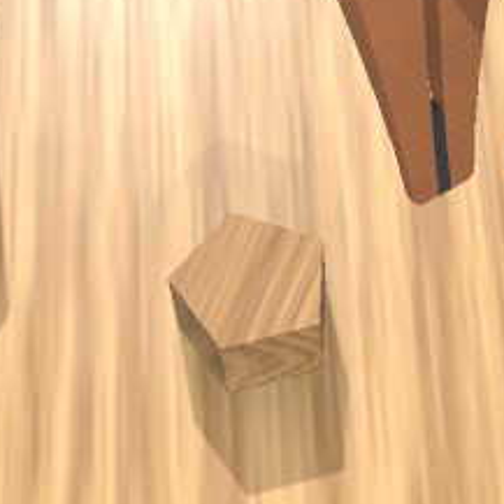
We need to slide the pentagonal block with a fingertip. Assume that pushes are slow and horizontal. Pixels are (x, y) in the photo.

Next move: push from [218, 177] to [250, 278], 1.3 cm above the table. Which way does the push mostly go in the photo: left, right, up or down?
down

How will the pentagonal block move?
It slides along with almost no turn.
